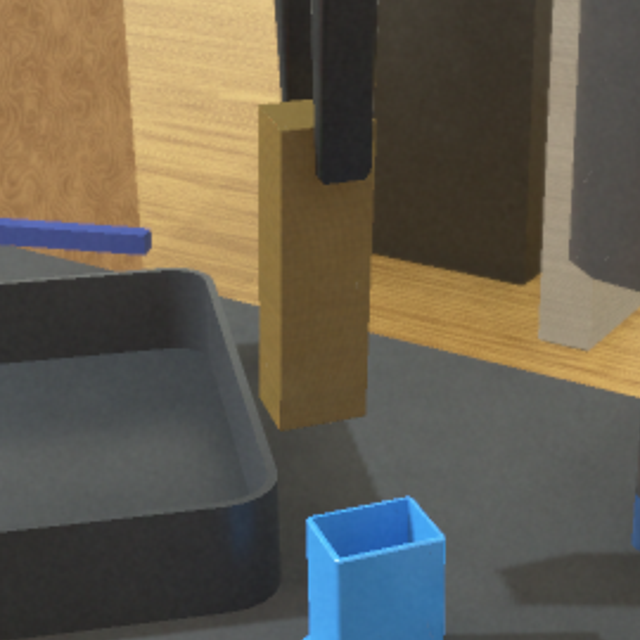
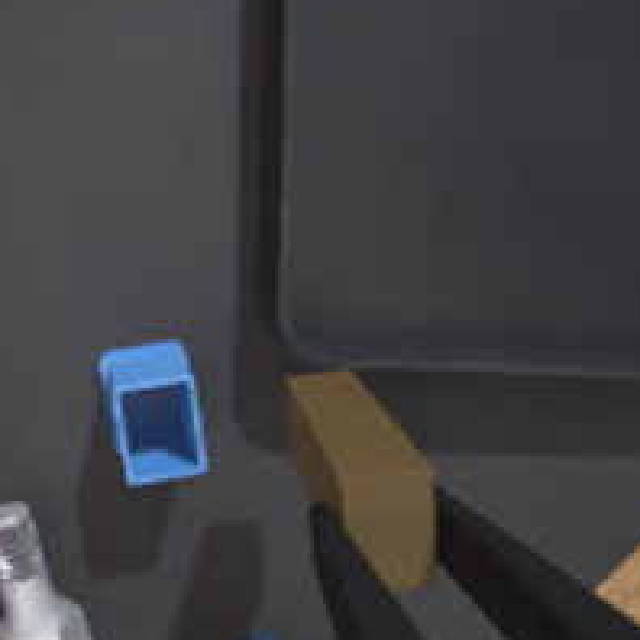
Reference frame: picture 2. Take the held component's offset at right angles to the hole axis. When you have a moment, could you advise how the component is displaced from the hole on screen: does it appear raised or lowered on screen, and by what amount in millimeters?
Raised, 6.6 mm
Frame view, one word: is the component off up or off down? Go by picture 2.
up
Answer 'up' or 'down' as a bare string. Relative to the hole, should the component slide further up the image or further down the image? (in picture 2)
down
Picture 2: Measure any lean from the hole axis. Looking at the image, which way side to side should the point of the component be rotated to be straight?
Left
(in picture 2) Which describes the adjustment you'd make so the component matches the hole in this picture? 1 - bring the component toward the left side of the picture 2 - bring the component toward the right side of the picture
1
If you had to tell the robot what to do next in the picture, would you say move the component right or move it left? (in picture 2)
I'd say move it left.
